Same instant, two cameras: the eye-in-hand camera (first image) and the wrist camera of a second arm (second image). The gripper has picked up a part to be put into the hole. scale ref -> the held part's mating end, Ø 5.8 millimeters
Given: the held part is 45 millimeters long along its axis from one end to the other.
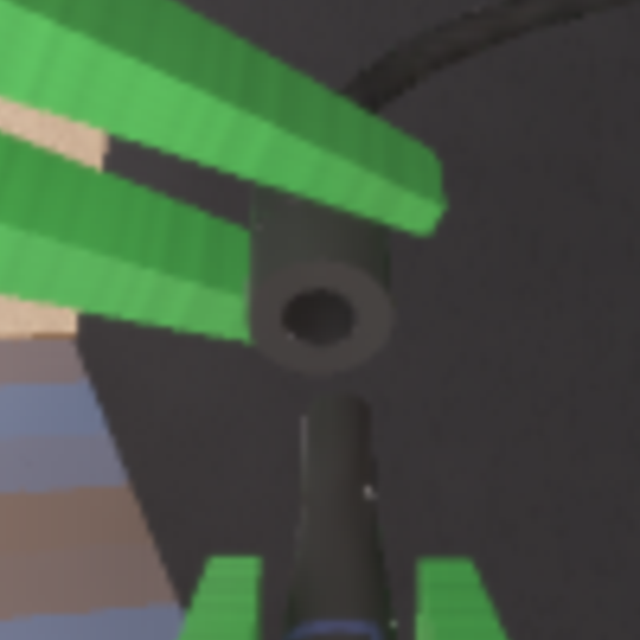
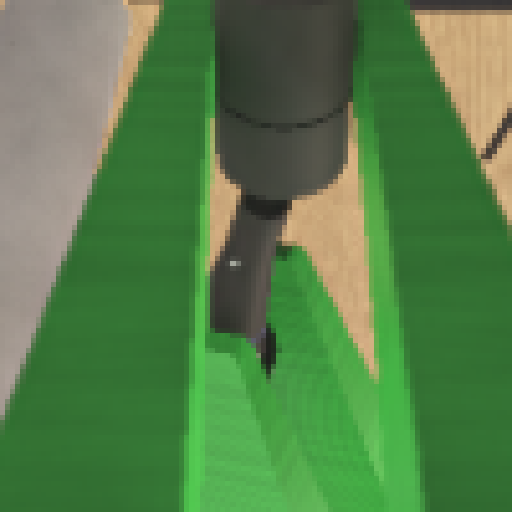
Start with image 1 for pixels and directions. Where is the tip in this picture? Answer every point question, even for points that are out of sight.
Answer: (338, 411)
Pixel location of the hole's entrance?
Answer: (319, 319)
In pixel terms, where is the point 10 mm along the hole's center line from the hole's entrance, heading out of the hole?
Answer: (320, 392)
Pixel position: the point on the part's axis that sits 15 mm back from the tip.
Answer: (339, 559)
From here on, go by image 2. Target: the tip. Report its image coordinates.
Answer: (265, 199)
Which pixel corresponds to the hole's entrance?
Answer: (282, 152)
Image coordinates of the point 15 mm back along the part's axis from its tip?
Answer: (241, 276)
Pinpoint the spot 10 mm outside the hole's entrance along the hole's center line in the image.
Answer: (281, 217)
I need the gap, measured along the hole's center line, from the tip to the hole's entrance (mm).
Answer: 9.8 mm
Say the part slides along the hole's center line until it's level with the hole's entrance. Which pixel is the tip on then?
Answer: (266, 136)
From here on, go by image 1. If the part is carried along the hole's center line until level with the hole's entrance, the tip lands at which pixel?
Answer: (336, 339)
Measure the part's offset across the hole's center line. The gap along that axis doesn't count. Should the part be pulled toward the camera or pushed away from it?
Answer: pulled
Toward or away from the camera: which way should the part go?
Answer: Toward the camera
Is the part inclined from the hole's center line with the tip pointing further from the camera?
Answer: No
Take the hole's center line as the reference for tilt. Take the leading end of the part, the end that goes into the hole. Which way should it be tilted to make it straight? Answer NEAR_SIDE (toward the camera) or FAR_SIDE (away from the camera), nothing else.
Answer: FAR_SIDE
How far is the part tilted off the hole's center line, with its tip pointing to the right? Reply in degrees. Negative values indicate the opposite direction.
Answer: 1
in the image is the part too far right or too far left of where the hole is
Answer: too far right
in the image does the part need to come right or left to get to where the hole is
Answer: left
